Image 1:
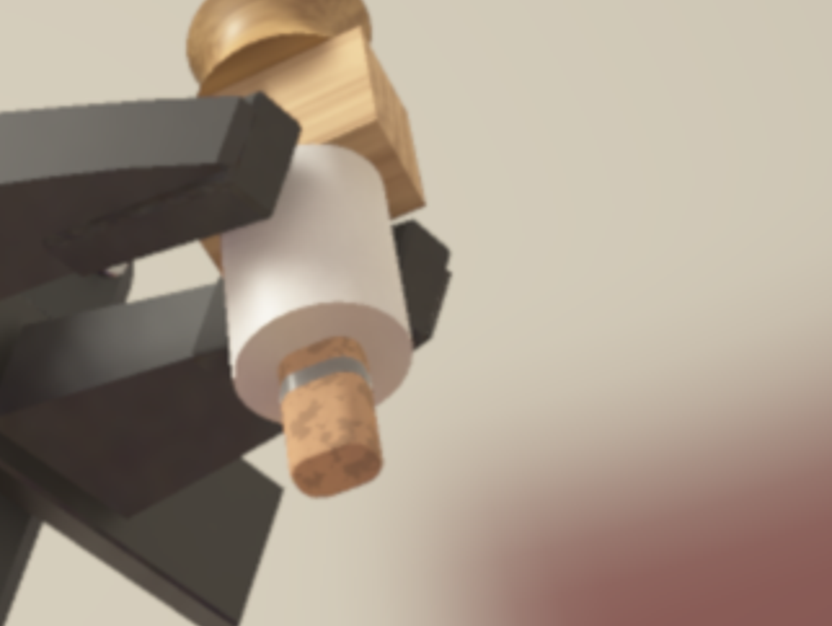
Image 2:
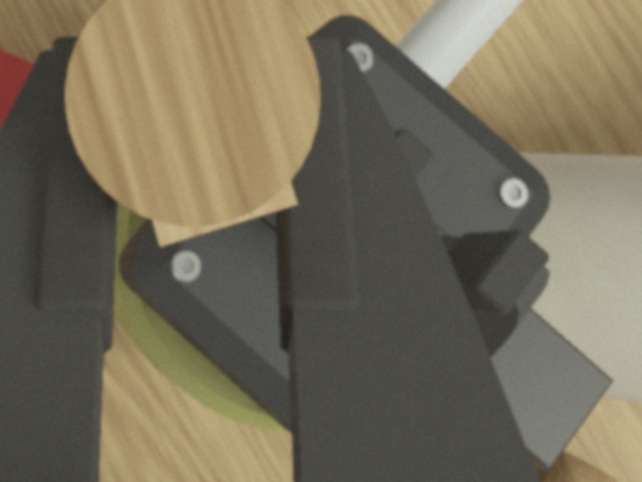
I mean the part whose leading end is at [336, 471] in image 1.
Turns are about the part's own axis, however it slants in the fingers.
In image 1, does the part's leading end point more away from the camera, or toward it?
Toward
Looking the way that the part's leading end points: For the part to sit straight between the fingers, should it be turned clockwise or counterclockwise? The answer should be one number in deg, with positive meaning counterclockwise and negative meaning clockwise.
-17
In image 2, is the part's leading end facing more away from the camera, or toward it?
Away
